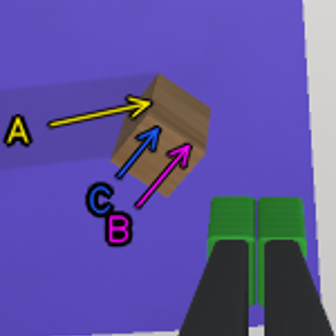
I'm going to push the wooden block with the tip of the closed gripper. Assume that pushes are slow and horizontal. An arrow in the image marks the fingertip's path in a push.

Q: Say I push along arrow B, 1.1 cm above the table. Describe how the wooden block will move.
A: It slides, and turns counterclockwise by about 45° (seen from above).
